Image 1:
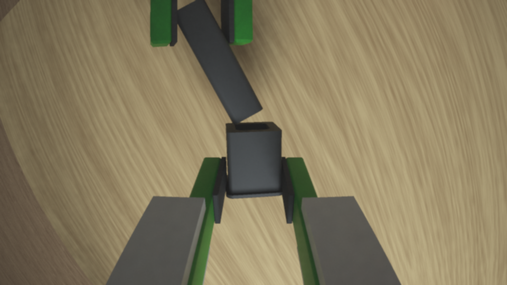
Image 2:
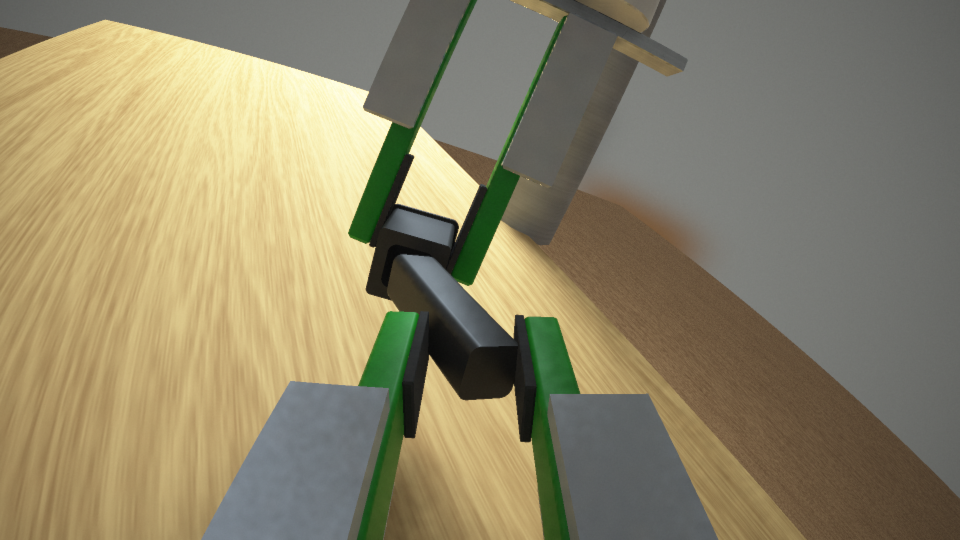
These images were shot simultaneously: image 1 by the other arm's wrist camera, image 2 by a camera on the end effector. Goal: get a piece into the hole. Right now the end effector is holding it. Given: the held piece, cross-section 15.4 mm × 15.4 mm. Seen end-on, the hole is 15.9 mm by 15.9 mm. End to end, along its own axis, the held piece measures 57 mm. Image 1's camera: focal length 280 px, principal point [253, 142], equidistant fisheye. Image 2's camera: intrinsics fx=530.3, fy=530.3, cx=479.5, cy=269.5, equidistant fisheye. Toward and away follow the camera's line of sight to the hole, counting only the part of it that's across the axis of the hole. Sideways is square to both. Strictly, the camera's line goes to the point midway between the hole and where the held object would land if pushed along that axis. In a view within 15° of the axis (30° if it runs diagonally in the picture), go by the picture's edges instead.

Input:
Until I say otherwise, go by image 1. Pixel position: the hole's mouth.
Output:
[251, 126]
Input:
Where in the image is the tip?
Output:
[246, 114]
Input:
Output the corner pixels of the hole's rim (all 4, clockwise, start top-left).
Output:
[234, 124], [265, 123], [271, 129], [236, 130]
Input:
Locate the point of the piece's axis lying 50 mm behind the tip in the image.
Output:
[195, 20]
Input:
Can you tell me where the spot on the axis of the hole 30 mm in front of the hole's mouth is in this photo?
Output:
[250, 63]
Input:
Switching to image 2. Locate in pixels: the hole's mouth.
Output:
[407, 270]
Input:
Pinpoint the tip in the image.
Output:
[411, 277]
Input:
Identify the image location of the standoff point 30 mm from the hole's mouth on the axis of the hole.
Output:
[393, 305]
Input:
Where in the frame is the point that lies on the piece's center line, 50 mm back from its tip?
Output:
[479, 358]
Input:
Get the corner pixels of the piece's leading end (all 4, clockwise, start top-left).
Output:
[394, 253], [438, 257], [428, 299], [385, 297]
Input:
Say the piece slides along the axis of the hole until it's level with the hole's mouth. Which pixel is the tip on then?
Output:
[414, 271]
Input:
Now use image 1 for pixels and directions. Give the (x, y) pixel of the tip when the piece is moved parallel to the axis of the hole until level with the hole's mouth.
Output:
[247, 126]
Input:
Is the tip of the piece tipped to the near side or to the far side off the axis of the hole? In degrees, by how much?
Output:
far side, 5°
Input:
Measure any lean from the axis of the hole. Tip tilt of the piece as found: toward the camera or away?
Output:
As found, the tip is tilted 5° away from the camera.
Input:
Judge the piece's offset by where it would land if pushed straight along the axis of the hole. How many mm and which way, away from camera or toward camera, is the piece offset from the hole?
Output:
1 mm toward the camera.
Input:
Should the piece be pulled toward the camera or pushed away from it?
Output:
pushed
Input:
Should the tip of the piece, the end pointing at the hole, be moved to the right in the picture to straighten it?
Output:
No
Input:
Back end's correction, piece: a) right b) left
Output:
a
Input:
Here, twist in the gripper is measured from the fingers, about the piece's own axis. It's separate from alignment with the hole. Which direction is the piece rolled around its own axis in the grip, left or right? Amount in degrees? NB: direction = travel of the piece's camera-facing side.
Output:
left, 14°
